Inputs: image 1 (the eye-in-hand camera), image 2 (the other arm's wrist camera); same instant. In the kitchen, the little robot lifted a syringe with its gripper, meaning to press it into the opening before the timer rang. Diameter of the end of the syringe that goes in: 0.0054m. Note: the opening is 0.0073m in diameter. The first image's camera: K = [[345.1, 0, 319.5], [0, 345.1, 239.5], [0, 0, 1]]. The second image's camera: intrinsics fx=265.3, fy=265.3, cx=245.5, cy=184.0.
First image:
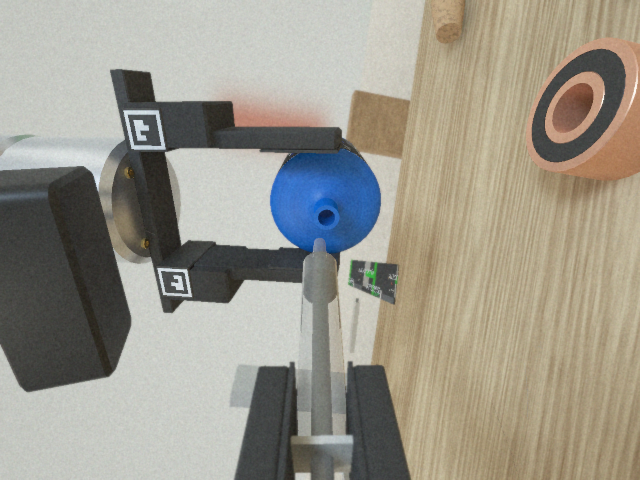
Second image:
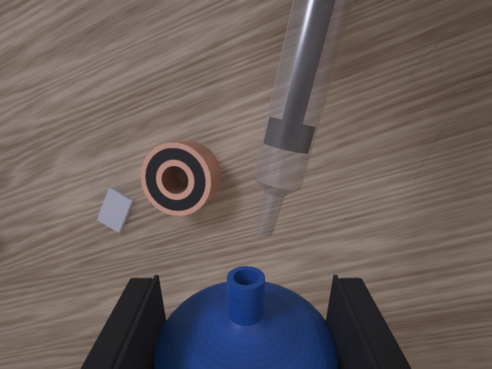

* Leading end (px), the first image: (319, 242)
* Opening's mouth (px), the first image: (326, 217)
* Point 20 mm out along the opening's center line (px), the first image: (327, 235)
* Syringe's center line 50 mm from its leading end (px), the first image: (320, 350)
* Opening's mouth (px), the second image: (245, 277)
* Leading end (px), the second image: (264, 232)
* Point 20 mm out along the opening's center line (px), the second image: (245, 210)
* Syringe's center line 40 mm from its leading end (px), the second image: (306, 66)
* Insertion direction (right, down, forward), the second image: [0.00, 0.96, 0.27]
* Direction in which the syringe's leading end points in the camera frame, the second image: [-0.21, 0.94, 0.26]
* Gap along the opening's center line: 15.3 mm
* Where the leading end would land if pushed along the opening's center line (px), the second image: (263, 283)
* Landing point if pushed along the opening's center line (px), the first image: (319, 228)
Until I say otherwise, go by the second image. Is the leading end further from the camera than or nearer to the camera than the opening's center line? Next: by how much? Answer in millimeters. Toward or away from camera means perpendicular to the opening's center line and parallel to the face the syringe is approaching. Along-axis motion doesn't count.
Nearer, 2.8 mm
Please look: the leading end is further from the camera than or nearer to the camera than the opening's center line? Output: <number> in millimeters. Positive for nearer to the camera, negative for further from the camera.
2.8
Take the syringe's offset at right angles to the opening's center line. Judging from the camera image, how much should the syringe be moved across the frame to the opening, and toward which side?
4.8 mm toward the left
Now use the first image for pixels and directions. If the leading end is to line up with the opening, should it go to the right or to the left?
Right
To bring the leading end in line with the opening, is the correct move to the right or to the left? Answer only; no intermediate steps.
Right
